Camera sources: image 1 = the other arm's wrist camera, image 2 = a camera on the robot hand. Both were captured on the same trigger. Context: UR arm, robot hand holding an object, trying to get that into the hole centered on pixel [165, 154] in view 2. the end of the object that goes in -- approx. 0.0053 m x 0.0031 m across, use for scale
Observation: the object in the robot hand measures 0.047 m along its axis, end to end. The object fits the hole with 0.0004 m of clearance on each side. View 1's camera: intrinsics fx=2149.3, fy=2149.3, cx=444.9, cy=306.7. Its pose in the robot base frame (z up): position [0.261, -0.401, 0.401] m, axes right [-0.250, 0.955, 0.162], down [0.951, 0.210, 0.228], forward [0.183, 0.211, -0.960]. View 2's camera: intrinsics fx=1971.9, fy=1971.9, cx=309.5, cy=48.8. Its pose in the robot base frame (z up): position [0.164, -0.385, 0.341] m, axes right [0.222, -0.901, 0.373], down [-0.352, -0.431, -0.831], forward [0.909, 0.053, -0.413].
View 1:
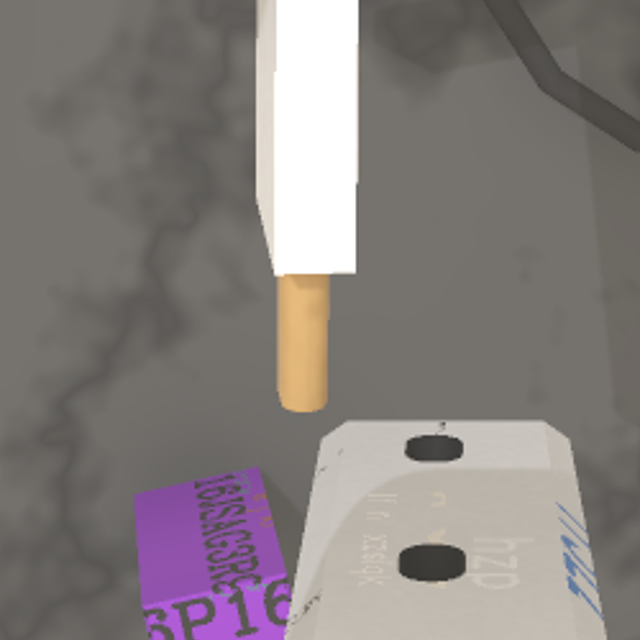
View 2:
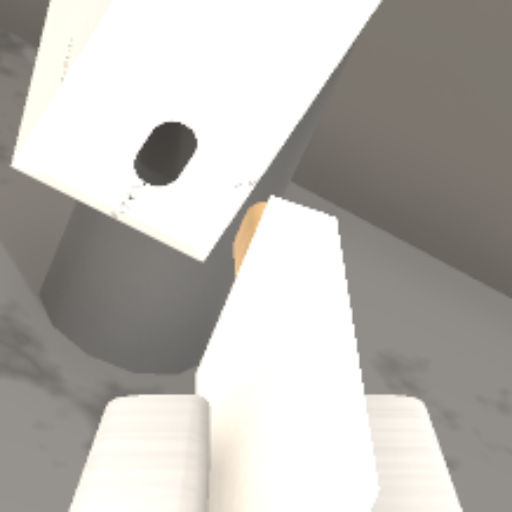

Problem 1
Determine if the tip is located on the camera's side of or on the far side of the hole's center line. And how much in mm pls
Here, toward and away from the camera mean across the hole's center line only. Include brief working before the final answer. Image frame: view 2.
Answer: View 2: tip at (258, 231), hole at (165, 154)
View 1: tip at (302, 396), hole at (434, 448)
Let g be the gap along the axis, d the offset away from view 2's camera, and s the offset to the right in view 2
s ≈ 7.4 mm
In view 2 it looks 5.2 mm out along the axis: 0.49 g + 0.87 d - 0.04 s = 5.2
In view 1 it looks 3.4 mm out along the axis: 0.95 g + 0.27 d - 0.14 s = 3.4
Solving: g = 3.4 mm, d = 4.4 mm
Answer: Far side, 4.4 mm

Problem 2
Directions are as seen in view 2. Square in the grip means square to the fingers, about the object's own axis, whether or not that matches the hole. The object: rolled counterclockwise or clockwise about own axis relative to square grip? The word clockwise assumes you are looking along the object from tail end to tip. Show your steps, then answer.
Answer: Across its tip, its midline runs from (240, 225) to (277, 238)
Square in the fingers, that would run from (238, 232) to (278, 231)
So it's rolled about 21° clockwise
Answer: Clockwise

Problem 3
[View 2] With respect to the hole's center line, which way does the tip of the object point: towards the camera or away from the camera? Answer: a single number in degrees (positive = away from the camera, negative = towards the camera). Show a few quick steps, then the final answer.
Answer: If it were straight, the object would be seen about 32° from end-on
It's seen about 24° from end-on
Its tail end leans 32 - 24 = 8° towards the camera, so its tip points away from the camera
Answer: +8

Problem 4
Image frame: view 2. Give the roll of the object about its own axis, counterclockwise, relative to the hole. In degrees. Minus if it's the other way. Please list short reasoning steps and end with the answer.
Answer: Across its tip, its midline runs from (240, 225) to (277, 238)
Matched to the hole, that would run from (241, 222) to (276, 240)
So it's rolled about 9° counterclockwise
Answer: +9
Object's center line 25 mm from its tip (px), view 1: (304, 23)
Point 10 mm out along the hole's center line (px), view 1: (433, 300)
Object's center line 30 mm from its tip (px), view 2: (277, 427)
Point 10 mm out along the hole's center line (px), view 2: (158, 222)
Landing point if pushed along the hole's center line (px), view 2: (259, 208)
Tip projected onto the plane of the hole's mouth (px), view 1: (303, 445)

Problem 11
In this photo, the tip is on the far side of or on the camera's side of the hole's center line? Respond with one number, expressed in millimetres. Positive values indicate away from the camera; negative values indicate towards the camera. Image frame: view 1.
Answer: +0.9
